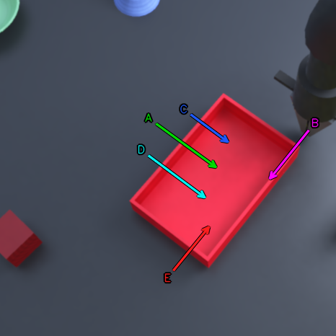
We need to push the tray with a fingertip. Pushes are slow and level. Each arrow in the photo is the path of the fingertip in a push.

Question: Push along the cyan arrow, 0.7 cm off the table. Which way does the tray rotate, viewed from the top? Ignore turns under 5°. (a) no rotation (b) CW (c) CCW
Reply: c
